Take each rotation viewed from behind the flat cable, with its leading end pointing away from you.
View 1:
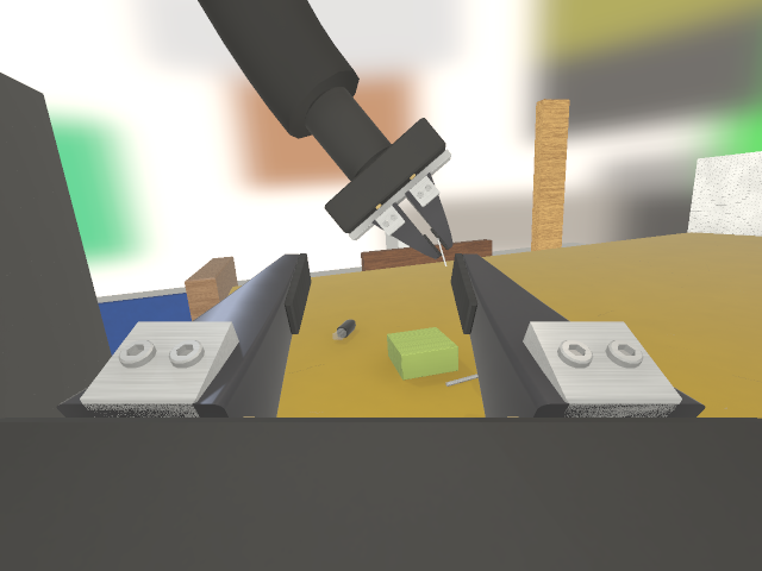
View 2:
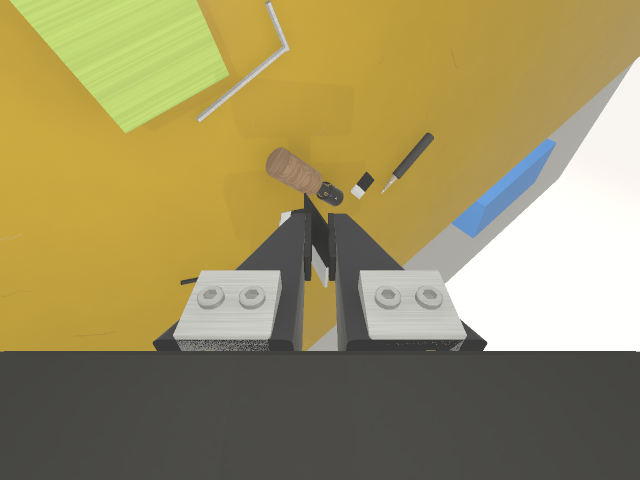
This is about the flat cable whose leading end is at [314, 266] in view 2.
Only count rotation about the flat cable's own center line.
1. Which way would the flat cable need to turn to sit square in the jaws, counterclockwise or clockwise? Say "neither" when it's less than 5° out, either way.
Clockwise

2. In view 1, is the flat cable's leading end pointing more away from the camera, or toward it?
Toward

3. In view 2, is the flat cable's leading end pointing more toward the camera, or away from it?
Away
